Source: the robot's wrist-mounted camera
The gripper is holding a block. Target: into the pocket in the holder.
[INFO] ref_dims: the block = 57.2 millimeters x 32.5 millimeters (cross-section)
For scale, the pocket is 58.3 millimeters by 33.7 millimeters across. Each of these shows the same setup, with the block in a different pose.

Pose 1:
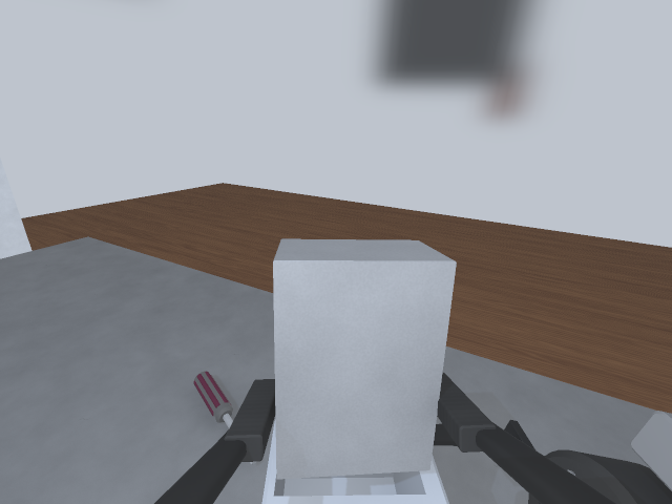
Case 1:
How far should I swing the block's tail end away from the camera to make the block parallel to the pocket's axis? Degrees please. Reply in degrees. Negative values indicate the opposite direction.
-8
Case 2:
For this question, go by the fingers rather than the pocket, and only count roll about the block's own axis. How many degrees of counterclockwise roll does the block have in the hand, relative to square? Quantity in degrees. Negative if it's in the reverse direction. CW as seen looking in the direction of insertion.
3
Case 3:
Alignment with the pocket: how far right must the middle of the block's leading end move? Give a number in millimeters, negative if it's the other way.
-0.3
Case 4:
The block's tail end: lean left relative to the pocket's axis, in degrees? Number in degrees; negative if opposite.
2
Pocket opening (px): [346, 451]
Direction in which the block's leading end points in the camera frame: [-0.03, 0.97, 0.23]

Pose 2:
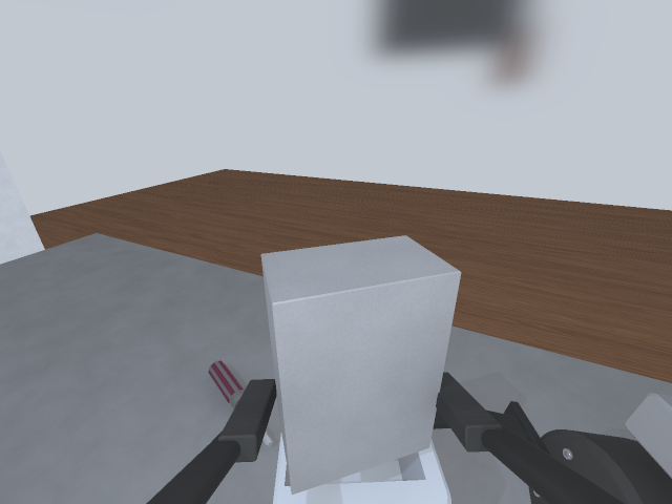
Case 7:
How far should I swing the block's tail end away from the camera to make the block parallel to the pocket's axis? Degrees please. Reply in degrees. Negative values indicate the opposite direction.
-2
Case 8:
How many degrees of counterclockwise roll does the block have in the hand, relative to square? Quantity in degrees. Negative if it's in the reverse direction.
15
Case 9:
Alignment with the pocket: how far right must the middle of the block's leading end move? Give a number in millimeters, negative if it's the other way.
0.7
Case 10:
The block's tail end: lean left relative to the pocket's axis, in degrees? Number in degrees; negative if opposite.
0
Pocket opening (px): [351, 441]
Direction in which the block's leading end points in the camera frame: [0.01, 0.92, 0.39]

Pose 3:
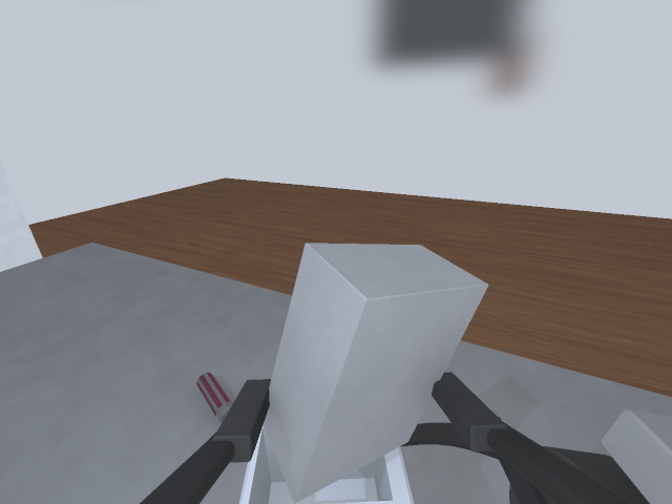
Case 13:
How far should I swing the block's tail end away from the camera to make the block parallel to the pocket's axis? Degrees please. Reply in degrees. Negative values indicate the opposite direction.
-1
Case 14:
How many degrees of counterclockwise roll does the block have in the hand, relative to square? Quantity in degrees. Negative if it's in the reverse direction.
30
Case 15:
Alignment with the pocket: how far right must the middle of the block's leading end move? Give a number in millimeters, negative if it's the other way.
-7.5
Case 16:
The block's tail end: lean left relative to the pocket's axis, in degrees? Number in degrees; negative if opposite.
-16
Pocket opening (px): [320, 460]
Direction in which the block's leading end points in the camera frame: [-0.25, 0.90, 0.35]

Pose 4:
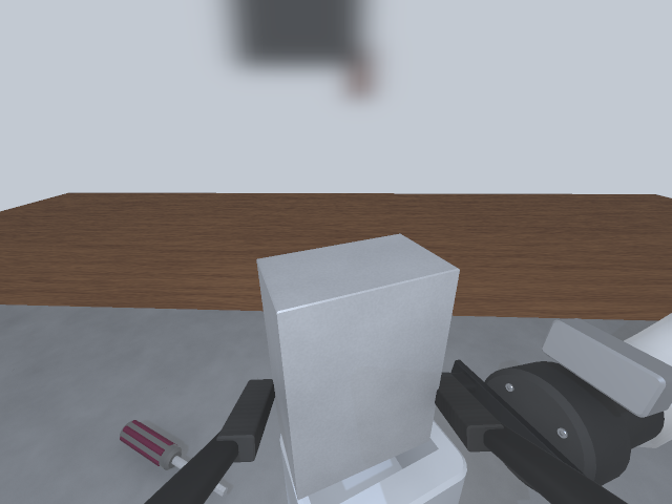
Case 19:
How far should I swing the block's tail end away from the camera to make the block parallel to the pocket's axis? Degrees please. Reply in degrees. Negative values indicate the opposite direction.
1
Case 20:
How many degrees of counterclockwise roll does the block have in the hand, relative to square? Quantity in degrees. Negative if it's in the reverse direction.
19
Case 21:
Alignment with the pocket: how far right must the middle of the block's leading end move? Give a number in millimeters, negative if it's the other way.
4.8
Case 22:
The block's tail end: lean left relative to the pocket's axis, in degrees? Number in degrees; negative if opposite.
0
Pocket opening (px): [361, 442]
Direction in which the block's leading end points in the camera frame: [0.02, 0.91, 0.41]
